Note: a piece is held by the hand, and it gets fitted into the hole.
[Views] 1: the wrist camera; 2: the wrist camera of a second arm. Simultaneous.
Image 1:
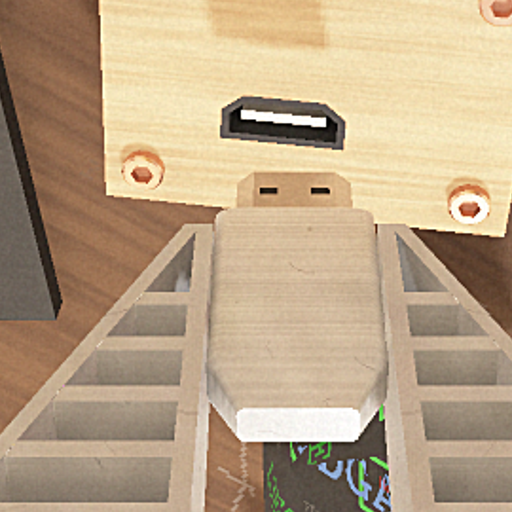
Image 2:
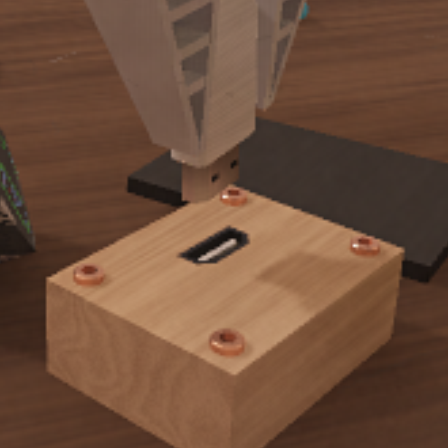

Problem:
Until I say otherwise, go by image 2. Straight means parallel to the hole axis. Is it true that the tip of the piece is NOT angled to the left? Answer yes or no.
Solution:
yes

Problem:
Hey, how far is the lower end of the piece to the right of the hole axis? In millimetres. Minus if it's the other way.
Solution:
-1.4

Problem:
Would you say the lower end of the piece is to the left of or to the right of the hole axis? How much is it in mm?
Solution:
1.4 mm left

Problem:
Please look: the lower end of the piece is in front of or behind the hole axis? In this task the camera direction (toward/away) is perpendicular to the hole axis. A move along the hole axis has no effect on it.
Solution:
in front

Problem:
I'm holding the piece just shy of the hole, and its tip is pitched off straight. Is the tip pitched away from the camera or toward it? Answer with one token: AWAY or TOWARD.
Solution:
AWAY

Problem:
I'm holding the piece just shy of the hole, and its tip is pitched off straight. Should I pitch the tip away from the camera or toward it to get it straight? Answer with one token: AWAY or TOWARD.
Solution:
TOWARD
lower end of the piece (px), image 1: [294, 184]
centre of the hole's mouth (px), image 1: [283, 121]
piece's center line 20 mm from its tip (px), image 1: [295, 292]
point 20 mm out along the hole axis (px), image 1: [265, 214]
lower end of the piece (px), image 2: [214, 187]
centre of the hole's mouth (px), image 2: [218, 246]
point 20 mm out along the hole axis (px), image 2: [224, 151]
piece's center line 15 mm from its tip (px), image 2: [214, 115]
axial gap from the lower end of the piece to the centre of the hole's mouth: 13.8 mm
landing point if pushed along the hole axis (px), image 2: [210, 252]
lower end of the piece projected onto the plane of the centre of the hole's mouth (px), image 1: [304, 122]
